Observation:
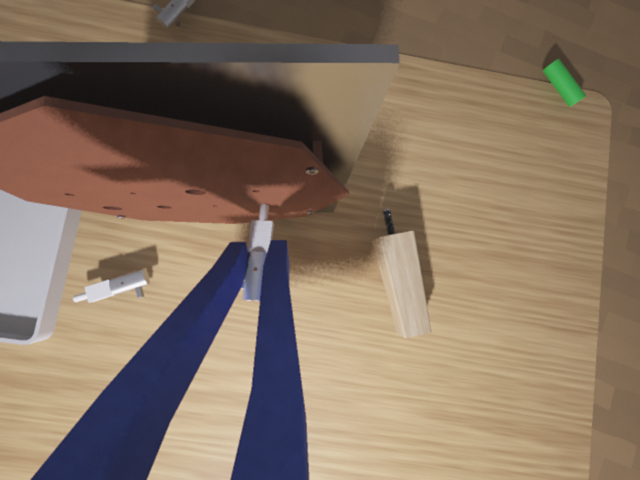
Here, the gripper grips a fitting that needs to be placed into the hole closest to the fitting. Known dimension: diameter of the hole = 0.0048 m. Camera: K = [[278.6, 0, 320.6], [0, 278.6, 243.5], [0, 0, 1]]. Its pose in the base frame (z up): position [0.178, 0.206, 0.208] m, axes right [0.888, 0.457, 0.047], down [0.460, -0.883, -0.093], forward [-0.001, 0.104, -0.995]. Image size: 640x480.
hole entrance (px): (265, 205)
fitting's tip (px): (264, 205)
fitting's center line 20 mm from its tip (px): (260, 243)
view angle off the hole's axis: 77°
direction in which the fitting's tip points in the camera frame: [0.06, -0.97, 0.24]
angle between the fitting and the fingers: 45°
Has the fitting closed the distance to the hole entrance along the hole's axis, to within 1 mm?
yes
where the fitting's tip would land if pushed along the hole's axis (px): (264, 204)
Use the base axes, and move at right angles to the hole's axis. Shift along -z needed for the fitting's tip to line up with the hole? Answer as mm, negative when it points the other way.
1.4
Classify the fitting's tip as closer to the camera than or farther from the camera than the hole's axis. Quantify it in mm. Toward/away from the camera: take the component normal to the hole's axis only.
Hard to tell from this view: somewhere between 4.0 mm closer and 5.0 mm farther. A closer look or another angle would help.
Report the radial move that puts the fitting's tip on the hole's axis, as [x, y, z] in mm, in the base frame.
[0.0, 0.0, -1.4]
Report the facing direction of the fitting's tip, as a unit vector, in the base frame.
[-0.39, 0.91, -0.14]
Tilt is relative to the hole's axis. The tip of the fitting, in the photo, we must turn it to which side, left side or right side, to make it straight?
left
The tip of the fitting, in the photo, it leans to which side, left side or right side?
right
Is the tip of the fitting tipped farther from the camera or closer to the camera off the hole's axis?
farther
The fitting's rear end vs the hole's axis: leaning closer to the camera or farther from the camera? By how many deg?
7° closer
